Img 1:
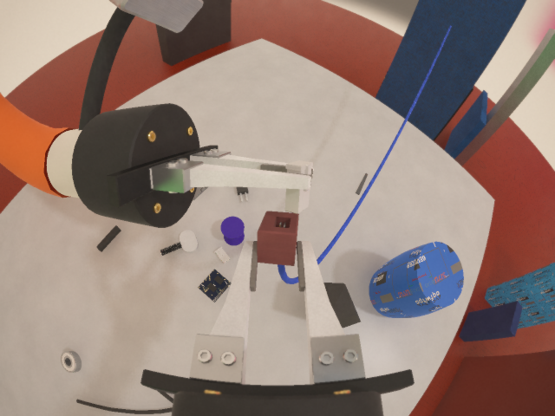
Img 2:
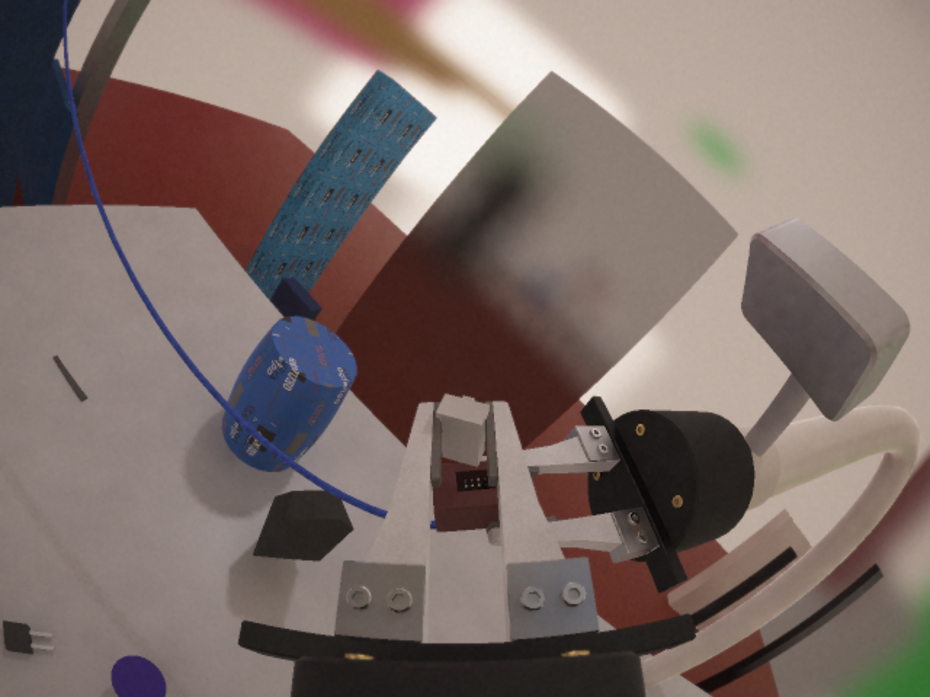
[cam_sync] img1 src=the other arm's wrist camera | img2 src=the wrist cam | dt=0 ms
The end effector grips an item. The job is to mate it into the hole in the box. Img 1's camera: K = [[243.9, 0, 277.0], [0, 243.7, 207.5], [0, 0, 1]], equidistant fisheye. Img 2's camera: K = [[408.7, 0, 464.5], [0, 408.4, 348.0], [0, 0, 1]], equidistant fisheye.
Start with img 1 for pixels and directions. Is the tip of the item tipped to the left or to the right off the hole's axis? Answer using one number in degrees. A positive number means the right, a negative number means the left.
0

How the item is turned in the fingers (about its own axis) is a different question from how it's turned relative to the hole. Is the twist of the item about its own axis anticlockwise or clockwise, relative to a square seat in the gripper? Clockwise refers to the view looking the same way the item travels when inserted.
clockwise

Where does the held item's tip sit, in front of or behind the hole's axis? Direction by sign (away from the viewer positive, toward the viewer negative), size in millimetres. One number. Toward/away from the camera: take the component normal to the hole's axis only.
2.8

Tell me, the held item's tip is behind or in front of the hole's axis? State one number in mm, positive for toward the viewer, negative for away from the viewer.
-2.8

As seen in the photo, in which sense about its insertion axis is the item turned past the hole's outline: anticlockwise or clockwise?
clockwise

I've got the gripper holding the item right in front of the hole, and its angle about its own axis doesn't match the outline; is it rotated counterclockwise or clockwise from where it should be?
It's rotated 24° clockwise from where it should be.

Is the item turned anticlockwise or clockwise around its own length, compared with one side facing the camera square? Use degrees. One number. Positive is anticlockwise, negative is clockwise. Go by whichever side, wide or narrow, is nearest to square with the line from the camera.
-25
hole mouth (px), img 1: (282, 222)
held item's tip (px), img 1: (296, 209)
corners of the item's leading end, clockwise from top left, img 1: (284, 211), (295, 204), (308, 207), (297, 214)
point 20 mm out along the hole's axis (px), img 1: (284, 179)
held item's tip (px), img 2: (463, 454)
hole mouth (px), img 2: (475, 480)
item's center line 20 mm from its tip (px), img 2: (463, 411)
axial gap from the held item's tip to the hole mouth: 5.7 mm
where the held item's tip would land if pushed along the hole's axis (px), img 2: (463, 464)
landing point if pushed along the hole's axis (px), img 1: (296, 220)

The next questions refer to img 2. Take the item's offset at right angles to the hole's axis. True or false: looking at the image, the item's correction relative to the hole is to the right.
True

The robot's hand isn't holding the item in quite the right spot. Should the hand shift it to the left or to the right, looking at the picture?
It should shift it to the right.

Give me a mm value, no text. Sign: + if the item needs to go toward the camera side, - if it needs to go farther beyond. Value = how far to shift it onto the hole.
5.7

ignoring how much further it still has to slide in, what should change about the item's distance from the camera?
make it closer
